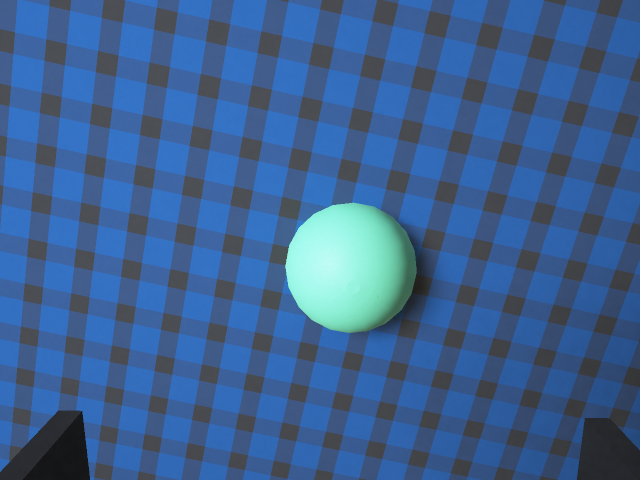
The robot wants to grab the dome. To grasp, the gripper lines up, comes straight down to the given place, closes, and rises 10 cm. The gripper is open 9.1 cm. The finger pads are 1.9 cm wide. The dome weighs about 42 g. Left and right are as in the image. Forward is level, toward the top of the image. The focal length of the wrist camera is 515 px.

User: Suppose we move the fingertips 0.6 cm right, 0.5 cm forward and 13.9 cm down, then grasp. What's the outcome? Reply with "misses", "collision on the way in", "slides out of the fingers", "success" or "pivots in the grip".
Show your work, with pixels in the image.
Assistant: Open fingertips: (245, 249) and (447, 251)
Their height above the table: 2.2 cm
Way in: clear.
The fingers overlap it by 1.0 cm from their tips.
They meet a corner or a slope.
That's too steep for friction to hold.
Answer: slides out of the fingers
